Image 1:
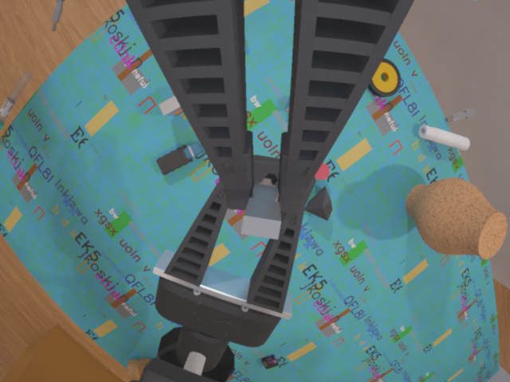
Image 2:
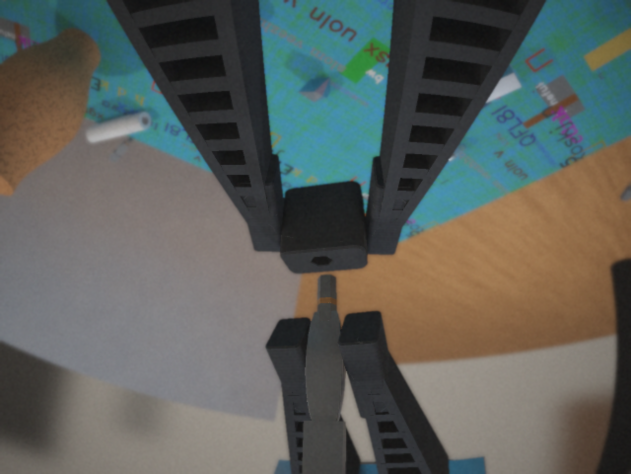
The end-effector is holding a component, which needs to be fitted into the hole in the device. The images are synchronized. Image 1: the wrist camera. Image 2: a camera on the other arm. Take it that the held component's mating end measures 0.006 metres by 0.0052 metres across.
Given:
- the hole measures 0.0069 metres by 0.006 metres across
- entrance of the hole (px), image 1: (270, 179)
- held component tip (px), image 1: (266, 183)
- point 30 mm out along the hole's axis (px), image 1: (269, 193)
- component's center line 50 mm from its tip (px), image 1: (262, 214)
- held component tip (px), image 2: (327, 277)
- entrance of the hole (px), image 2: (321, 261)
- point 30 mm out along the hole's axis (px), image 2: (320, 356)
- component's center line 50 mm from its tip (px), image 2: (324, 448)
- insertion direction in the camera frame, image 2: [0.02, -0.86, 0.50]
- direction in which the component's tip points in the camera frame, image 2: [0.02, -0.87, 0.50]
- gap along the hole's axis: 6 mm
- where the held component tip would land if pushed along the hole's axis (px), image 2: (327, 259)
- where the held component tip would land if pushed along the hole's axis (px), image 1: (266, 181)

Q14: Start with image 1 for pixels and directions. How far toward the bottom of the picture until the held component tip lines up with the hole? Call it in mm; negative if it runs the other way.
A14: -1
